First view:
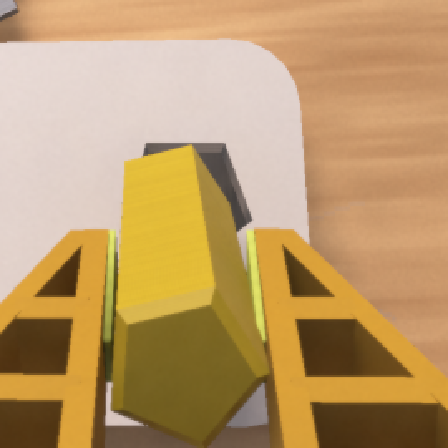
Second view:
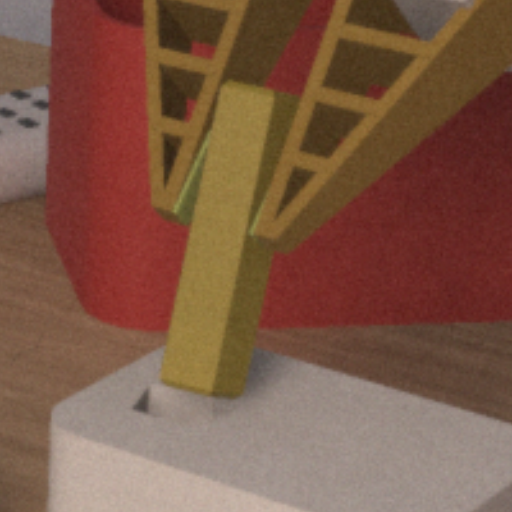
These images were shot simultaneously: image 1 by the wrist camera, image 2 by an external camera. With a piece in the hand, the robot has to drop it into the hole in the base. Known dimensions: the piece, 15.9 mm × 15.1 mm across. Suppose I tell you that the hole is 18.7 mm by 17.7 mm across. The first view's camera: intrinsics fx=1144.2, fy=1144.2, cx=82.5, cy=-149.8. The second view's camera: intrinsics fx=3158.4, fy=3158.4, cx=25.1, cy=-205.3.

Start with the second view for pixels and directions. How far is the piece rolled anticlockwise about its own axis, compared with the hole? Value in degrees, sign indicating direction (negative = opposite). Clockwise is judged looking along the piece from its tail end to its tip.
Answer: 13

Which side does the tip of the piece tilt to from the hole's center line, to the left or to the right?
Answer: Left

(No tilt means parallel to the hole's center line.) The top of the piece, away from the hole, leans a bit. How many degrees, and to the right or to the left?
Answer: 10° to the right

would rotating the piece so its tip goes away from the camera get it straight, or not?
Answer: yes

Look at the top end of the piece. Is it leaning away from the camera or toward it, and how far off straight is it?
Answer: Away from the camera, 18 degrees

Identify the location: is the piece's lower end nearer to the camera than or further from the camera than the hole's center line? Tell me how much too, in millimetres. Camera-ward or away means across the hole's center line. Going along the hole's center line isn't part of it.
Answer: Nearer, 1.4 mm

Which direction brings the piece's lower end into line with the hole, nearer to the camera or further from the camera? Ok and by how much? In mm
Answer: Further, 1.4 mm

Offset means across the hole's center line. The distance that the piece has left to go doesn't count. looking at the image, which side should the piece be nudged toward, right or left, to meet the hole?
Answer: left

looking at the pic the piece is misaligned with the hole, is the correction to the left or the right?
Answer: to the left

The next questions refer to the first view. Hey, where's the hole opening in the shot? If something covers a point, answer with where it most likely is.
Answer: x=186, y=198

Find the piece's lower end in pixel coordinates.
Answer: x=170, y=196

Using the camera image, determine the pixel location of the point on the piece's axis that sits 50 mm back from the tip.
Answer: x=182, y=351

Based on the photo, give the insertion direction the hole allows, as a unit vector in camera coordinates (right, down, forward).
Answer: [0.08, 0.34, 0.94]

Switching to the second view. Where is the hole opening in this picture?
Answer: x=183, y=403

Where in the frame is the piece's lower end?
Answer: x=195, y=390

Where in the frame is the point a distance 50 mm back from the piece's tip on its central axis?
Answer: x=254, y=111

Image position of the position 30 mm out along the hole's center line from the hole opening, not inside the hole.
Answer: x=190, y=243

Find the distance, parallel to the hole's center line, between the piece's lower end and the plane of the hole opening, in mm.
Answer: 3.2 mm

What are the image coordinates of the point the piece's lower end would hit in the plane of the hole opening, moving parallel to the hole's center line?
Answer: x=194, y=407

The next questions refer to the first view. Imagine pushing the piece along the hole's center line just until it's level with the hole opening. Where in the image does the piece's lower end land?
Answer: x=170, y=198
